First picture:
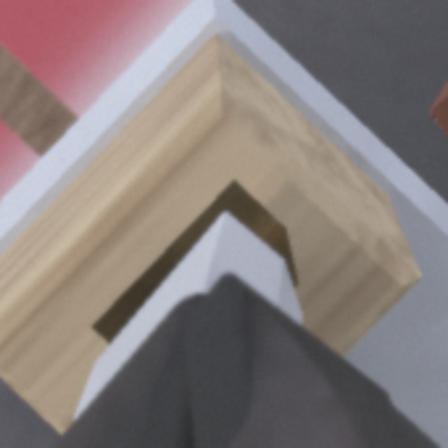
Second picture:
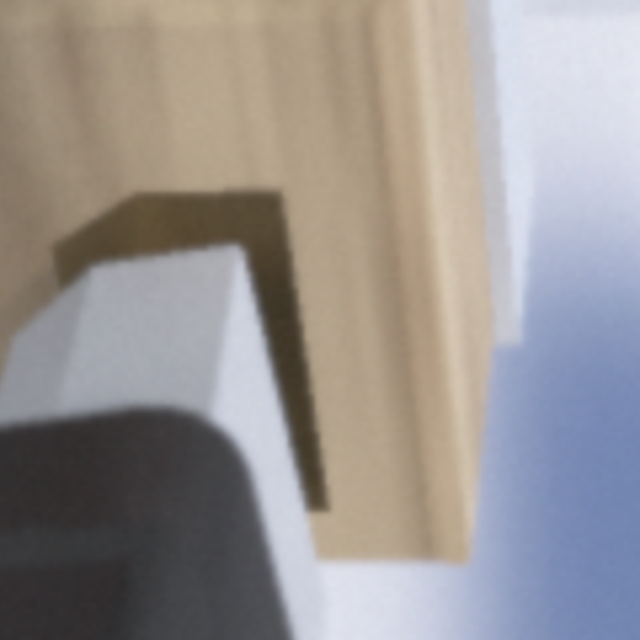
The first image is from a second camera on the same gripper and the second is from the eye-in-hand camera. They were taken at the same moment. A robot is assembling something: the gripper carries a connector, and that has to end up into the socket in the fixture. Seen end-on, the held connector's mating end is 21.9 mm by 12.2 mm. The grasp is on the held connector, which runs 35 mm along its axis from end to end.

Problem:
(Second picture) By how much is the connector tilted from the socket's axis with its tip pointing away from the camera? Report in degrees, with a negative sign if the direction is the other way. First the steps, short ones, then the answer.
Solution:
If it were straight, the connector would be seen about 44° from end-on
It's seen about 34° from end-on
Its tail end leans 44 - 34 = 10° towards the camera, so its tip points away from the camera
Final answer: +10
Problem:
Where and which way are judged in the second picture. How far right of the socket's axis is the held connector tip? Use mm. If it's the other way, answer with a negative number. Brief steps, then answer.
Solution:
Tip at [168, 444], socket at [191, 360]
Gap along the axis ≈ 6.6 mm
Pushed straight in, it lands at [189, 360]
Its miss has a component of 1.6 px left
Scale that way ≈ 18.83 px/mm
Offset = 1.6 / 18.83 = 0.1 mm
Final answer: -0.1
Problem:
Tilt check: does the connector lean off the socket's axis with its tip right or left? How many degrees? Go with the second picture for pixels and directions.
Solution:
left, 2°
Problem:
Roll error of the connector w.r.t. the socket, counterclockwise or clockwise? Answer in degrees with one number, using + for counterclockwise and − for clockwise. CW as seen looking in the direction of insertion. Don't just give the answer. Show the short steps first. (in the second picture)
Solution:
Across its tip, its midline runs from [52, 460] to [285, 427]
Matched to the socket, that would run from [50, 450] to [287, 437]
So it's rolled about 6° counterclockwise
Final answer: +6
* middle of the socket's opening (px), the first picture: [205, 293]
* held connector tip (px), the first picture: [207, 326]
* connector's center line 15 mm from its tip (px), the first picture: [183, 420]
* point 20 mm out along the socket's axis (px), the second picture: [121, 637]
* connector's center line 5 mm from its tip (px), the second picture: [157, 500]
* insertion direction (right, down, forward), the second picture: [0.10, -0.60, 0.79]
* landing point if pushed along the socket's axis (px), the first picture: [205, 294]
